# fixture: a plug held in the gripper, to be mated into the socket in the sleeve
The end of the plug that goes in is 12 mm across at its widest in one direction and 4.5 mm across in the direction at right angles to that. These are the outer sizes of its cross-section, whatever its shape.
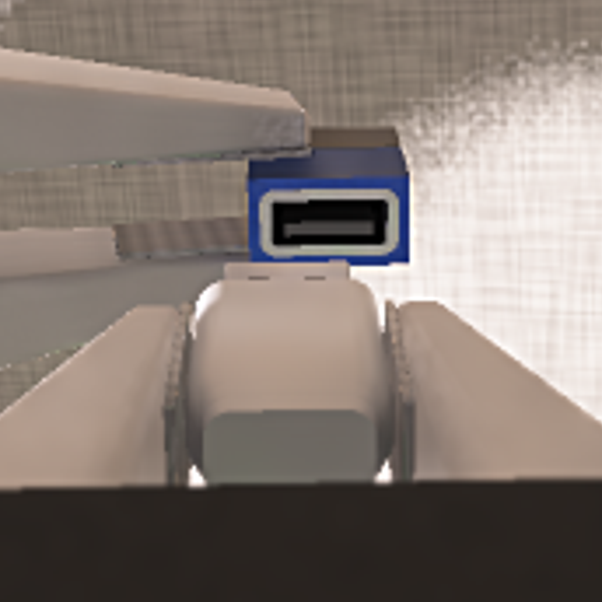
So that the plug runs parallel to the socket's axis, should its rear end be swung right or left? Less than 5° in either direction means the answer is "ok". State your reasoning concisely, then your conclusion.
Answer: Tip at [287, 283]
30 mm back along its center line: [289, 404]
If it were straight, that would be at [289, 403]
The difference has a component of 0.1 px left
At about 12.61 px/mm, that's 0.1 / 12.61 = 0.0 mm
Its rear end leans asin(0.0 / 30) = 0° that way
=> ok
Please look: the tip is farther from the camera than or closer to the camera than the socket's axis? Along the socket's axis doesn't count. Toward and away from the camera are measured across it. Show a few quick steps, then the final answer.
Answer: Tip at [287, 283], socket at [329, 222]
Gap along the axis ≈ 17.9 mm
Pushed straight in, it lands at [286, 230]
Its miss has a component of 5.5 px farther from the camera
Scale that way ≈ 8.99 px/mm
Offset = 5.5 / 8.99 = 0.6 mm
=> Farther
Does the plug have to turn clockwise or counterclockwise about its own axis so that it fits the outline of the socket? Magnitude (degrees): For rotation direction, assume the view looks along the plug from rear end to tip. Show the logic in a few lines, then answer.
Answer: Across its tip, its midline runs from [225, 284] to [348, 282]
Matched to the socket, that would run from [225, 284] to [348, 282]
So it's rolled about 0°
=> 0°
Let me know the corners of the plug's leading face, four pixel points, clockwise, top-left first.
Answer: [224, 262], [348, 260], [349, 304], [225, 306]
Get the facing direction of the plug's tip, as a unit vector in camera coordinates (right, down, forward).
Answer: [-0.02, -0.39, 0.92]
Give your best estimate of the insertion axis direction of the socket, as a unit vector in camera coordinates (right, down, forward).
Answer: [-0.02, -0.39, 0.92]
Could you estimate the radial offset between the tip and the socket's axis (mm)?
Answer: 4.7 mm
